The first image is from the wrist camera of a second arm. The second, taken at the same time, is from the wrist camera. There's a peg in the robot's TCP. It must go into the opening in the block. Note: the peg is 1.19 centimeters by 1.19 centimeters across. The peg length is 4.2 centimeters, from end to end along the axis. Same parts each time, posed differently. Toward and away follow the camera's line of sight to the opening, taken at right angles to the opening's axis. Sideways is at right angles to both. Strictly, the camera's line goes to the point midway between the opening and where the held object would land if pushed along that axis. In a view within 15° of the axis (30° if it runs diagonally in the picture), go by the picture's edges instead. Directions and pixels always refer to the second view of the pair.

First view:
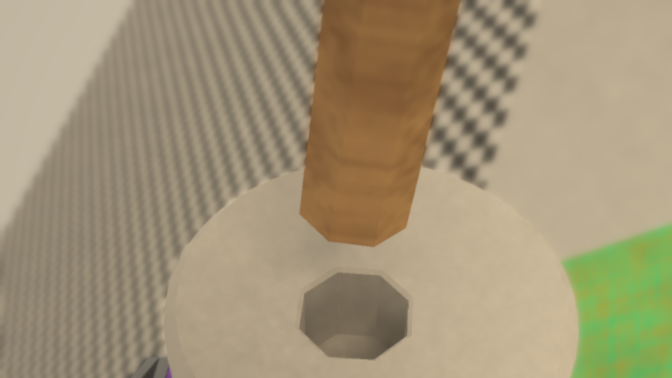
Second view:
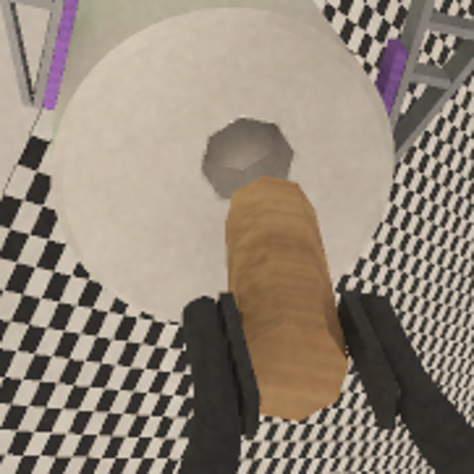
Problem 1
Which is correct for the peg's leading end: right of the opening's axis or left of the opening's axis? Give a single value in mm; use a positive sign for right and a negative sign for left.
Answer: 0.3
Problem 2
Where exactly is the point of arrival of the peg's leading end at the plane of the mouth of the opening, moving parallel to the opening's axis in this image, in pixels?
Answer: (251, 165)
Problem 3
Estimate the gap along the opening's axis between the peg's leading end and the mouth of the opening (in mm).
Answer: 19.1 mm

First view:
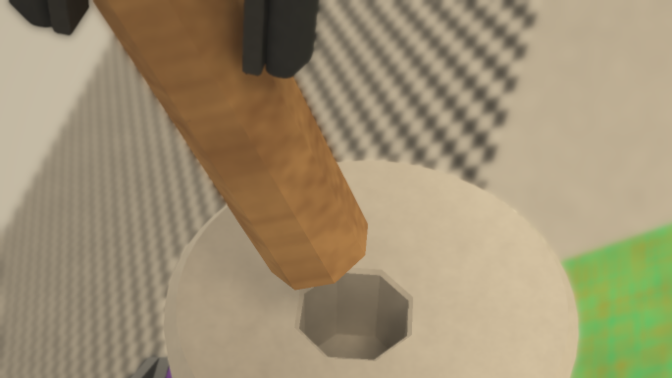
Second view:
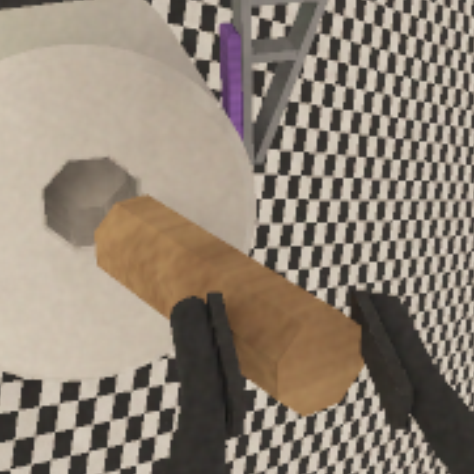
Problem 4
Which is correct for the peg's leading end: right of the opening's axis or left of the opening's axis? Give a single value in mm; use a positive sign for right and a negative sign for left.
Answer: 4.3
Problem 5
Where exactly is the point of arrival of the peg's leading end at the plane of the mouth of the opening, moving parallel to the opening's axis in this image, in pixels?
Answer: (123, 207)
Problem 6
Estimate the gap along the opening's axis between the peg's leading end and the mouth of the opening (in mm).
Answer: 10.7 mm

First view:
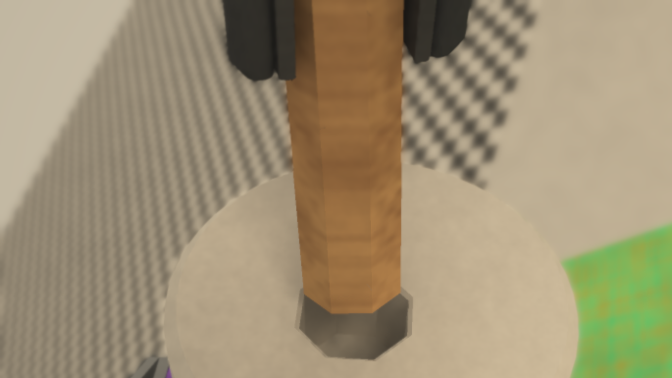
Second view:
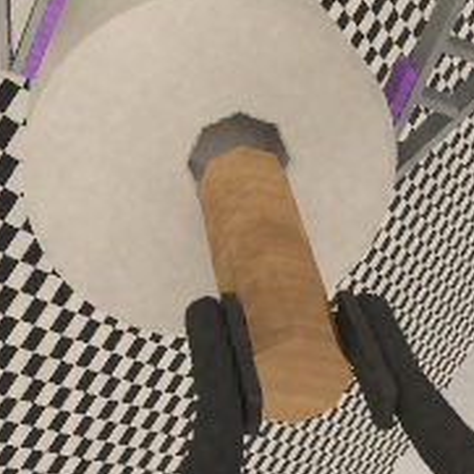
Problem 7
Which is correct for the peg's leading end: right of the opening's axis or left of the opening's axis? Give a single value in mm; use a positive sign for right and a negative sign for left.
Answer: -0.5
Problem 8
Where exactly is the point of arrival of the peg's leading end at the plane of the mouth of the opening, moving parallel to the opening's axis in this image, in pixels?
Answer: (238, 173)
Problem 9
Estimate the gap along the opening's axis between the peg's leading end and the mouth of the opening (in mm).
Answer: 4.7 mm

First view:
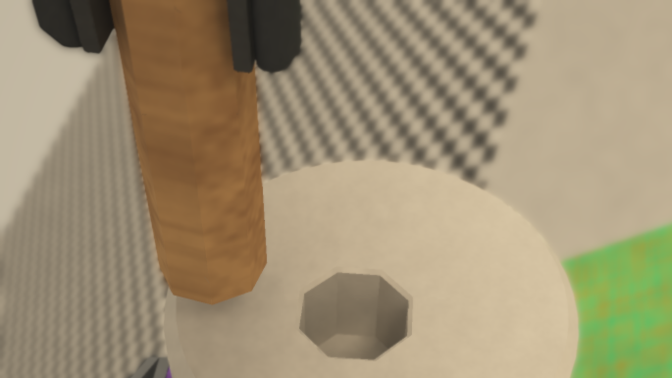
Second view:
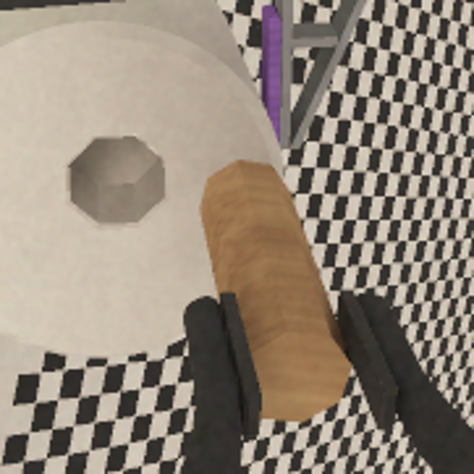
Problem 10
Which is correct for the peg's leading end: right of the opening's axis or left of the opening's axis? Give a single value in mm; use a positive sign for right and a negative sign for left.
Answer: 17.2
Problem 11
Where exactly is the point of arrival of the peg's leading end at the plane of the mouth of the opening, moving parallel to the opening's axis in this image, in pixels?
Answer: (238, 180)
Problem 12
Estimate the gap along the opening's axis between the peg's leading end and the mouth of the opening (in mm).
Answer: 6.5 mm

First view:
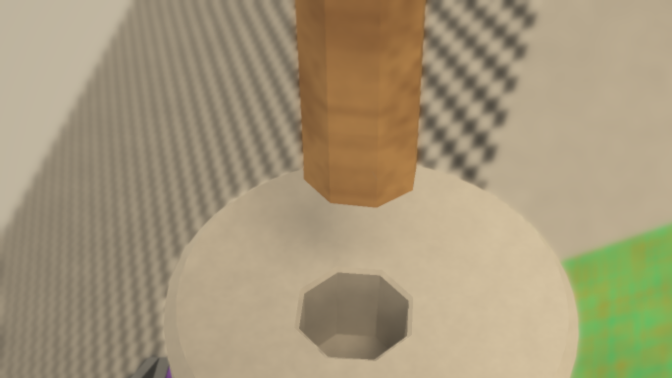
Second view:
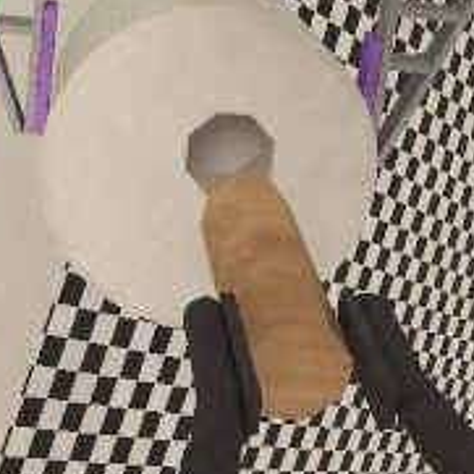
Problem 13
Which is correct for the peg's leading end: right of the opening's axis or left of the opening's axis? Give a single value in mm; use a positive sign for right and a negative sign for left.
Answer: -0.7
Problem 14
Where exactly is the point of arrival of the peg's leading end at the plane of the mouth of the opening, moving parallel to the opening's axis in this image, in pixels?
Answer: (229, 168)
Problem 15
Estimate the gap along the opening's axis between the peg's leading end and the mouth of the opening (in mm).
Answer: 23.1 mm
